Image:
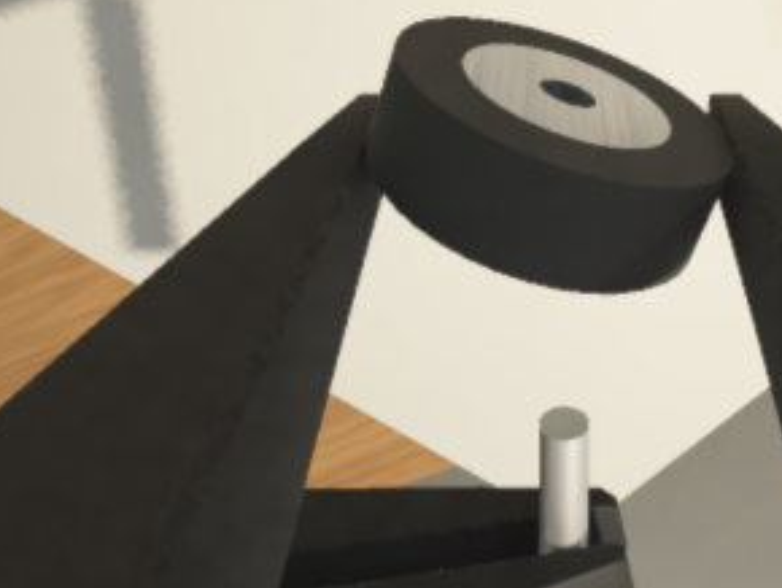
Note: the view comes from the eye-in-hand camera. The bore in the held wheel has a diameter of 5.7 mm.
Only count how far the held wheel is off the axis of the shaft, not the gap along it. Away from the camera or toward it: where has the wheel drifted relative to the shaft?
Away from it
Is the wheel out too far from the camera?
Yes
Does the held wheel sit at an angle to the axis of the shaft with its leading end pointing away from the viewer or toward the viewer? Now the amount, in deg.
1° toward
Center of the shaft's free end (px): [564, 423]
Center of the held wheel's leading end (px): [529, 196]
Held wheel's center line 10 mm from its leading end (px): [562, 108]
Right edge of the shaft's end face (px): [589, 422]
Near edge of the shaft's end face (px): [564, 440]
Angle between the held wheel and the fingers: 91°
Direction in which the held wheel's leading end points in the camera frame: [-0.32, 0.86, 0.39]
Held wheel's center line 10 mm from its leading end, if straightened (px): [528, 103]
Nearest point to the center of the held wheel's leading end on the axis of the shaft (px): [565, 213]
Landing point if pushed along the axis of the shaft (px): [531, 402]
